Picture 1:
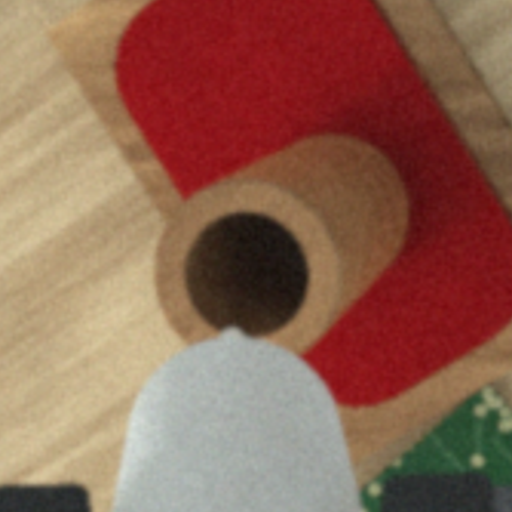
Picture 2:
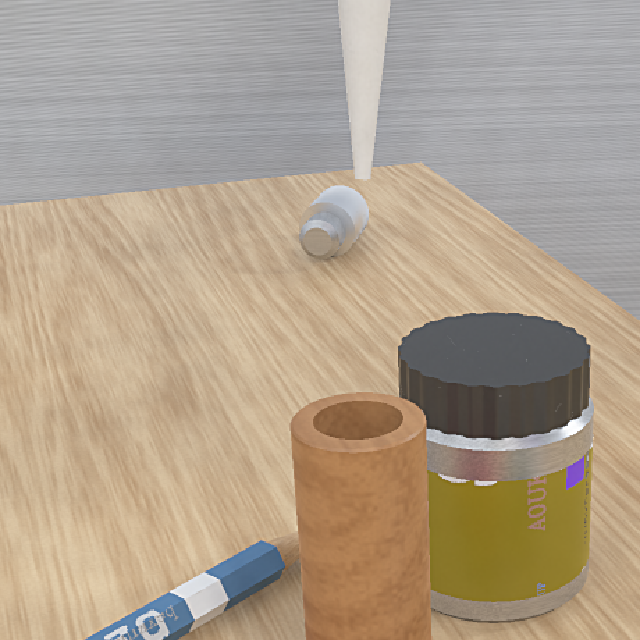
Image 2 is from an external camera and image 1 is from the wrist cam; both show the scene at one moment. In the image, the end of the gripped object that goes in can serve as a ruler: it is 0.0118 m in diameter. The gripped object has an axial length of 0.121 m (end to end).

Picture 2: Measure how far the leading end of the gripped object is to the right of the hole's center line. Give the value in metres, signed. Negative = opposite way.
0.0024
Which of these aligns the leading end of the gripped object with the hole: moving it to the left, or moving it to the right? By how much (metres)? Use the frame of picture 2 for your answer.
Left, 0.0024 m
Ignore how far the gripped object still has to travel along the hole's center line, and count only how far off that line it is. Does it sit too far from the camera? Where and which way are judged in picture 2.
Yes.
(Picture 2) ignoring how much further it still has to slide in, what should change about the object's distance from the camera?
make it closer
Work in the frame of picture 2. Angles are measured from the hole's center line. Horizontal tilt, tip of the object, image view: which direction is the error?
Left
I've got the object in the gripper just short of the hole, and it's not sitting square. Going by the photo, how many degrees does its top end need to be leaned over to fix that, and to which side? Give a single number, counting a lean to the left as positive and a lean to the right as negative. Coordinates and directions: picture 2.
3°
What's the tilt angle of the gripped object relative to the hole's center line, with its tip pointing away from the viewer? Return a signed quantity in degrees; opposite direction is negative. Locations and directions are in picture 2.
-11
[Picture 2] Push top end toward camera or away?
toward
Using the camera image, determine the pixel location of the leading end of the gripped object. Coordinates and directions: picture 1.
[231, 340]
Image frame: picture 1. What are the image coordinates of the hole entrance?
[246, 275]
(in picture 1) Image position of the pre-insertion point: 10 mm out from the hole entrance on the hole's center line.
[229, 288]
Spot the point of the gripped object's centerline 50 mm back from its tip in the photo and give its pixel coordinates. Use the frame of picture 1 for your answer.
[234, 451]
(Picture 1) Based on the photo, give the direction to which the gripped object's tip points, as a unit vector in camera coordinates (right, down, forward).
[0.00, -0.19, 0.98]
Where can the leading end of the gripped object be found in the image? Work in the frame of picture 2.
[362, 179]
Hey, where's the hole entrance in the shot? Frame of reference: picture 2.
[358, 419]
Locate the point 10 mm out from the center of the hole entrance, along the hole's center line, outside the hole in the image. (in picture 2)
[355, 362]
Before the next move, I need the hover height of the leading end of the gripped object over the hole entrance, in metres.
0.0380 m
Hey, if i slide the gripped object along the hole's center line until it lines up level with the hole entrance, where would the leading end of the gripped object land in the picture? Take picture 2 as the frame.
[372, 404]
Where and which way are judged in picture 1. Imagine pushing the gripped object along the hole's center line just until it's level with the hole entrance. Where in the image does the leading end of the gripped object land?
[297, 283]
